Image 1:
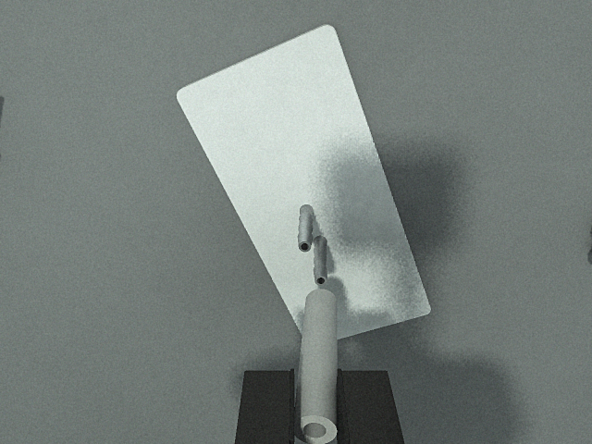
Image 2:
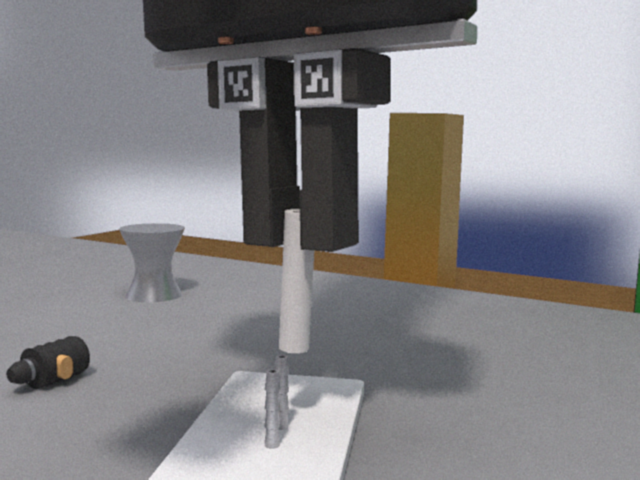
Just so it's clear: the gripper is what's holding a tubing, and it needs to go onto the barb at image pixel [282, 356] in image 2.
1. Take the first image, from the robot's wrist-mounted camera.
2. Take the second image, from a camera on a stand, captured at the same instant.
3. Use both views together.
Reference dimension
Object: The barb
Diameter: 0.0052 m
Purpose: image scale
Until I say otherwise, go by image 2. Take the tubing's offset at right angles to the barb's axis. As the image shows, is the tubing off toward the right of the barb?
Yes
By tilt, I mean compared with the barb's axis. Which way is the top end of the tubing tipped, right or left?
It's tipped right.
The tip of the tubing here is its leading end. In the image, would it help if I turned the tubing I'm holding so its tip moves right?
Yes
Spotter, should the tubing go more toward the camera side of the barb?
Yes
